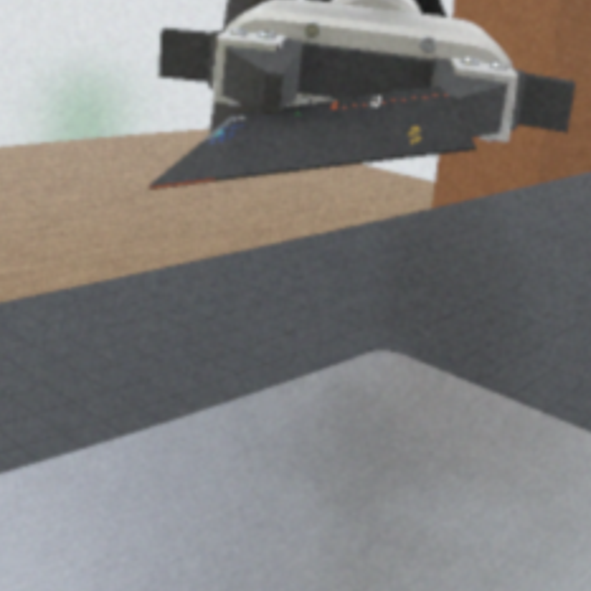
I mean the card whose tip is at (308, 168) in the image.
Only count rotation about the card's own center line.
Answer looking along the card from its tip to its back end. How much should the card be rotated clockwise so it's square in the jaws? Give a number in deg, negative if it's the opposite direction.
15

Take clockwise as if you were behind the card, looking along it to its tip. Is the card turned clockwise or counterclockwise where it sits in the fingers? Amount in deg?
15 degrees clockwise

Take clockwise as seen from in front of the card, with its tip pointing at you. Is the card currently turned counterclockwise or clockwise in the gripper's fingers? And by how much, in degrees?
15 degrees counterclockwise

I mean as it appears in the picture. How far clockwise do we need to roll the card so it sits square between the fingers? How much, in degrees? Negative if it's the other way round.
15
